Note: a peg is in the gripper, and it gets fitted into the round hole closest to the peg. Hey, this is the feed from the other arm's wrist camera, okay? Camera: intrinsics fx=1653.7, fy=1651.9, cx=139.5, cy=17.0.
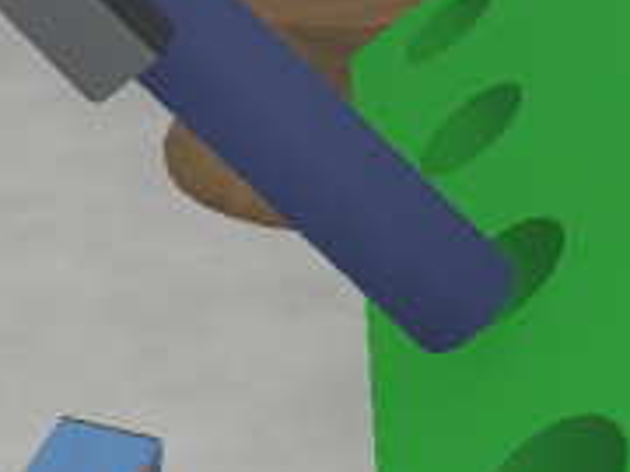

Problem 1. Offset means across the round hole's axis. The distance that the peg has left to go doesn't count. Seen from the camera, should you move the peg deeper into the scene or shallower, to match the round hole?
Deeper
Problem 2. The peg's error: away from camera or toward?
Toward the camera.
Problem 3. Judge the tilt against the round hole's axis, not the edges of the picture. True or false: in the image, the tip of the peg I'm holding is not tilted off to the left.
True
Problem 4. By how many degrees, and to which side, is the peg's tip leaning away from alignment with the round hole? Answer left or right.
2 degrees, right
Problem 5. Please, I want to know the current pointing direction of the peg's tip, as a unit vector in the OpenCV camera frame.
[0.71, 0.67, 0.22]
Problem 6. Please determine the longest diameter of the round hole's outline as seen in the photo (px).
154
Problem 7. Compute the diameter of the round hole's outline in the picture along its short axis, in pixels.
71
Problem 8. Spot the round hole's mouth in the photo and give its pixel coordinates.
(501, 274)
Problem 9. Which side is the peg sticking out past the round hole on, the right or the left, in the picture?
left
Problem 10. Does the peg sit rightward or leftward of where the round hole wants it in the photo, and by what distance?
Leftward, 5.8 mm
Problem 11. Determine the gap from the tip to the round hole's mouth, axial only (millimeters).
2.1
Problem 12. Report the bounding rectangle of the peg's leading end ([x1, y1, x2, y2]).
[418, 255, 514, 353]
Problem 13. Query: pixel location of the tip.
(465, 303)
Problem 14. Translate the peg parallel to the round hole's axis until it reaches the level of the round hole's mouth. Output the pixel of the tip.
(476, 314)
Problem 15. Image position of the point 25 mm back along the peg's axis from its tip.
(329, 173)
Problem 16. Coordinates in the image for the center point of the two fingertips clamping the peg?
(153, 21)
